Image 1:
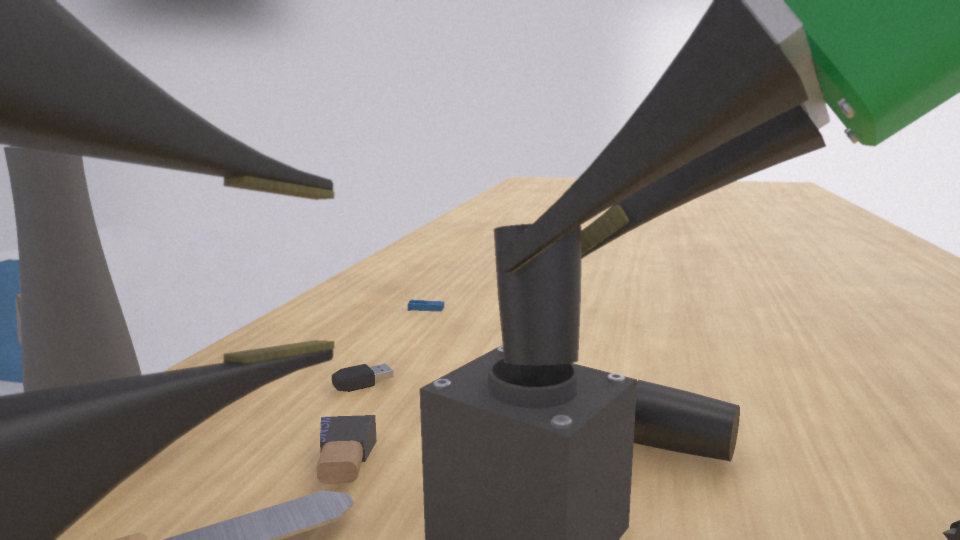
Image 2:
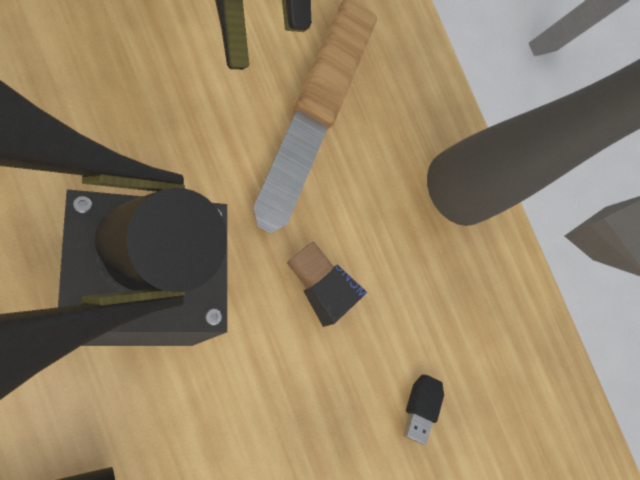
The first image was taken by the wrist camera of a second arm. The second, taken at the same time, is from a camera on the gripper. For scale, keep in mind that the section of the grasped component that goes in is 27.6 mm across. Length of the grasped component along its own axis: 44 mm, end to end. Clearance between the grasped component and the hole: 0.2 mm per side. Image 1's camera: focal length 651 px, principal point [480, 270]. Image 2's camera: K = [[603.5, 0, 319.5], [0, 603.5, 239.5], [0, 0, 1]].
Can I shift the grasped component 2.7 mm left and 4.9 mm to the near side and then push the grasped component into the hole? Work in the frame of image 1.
Not yet. That move goes the wrong way. Swing the grasped component's top 2 degrees right and 17 degrees to the near side, pivoting on its lower end. Move the grasped component 2.7 mm left and 4.9 mm to the far side. Then guide it straight in.
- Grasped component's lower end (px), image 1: [541, 361]
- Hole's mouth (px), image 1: [532, 369]
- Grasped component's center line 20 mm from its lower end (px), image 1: [539, 300]
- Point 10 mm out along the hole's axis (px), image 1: [533, 342]
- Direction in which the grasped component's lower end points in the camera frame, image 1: [0.03, 1.00, -0.04]
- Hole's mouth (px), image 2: [144, 252]
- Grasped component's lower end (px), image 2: [132, 239]
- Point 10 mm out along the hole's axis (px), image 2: [148, 245]
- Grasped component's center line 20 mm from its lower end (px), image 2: [151, 239]
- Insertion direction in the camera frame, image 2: [-0.40, 0.24, 0.89]
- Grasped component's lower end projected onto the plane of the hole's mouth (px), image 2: [130, 243]
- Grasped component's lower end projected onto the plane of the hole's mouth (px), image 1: [540, 375]
